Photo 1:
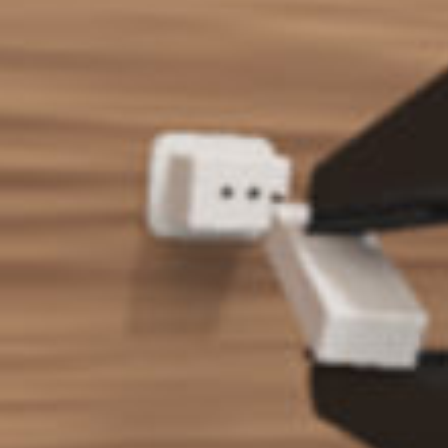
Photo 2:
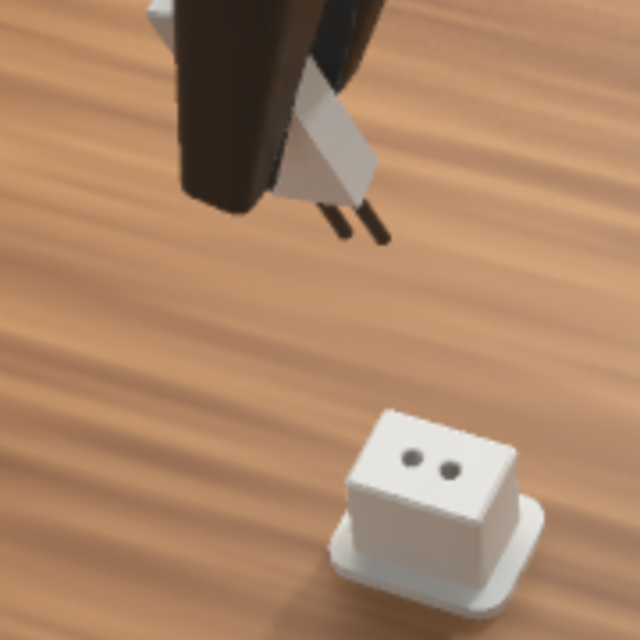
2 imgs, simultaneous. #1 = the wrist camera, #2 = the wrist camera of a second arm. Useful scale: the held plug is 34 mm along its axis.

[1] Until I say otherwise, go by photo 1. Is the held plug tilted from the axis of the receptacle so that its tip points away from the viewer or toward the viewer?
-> away

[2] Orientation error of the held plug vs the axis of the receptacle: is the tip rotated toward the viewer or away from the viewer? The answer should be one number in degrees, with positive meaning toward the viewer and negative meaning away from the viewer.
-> -10

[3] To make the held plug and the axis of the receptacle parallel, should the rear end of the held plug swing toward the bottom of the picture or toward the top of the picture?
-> up

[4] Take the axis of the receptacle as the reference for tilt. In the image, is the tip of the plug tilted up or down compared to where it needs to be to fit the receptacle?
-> up

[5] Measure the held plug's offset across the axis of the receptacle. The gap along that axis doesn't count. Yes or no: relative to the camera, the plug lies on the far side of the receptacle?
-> No

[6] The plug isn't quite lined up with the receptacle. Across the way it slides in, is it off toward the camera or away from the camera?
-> toward
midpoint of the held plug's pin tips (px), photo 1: [293, 199]
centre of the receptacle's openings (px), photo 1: [240, 194]
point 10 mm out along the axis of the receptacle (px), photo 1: [275, 202]
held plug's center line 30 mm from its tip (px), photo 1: [360, 318]
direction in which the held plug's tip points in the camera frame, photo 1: [-0.02, -0.44, 0.90]
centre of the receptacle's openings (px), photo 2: [430, 464]
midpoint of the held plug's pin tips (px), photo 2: [364, 236]
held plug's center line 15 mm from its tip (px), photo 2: [295, 135]
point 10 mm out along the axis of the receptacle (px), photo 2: [424, 388]
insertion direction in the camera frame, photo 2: [0.09, 0.72, 0.69]
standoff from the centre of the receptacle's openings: 25.2 mm
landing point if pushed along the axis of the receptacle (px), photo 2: [384, 434]
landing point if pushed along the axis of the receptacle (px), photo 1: [203, 179]
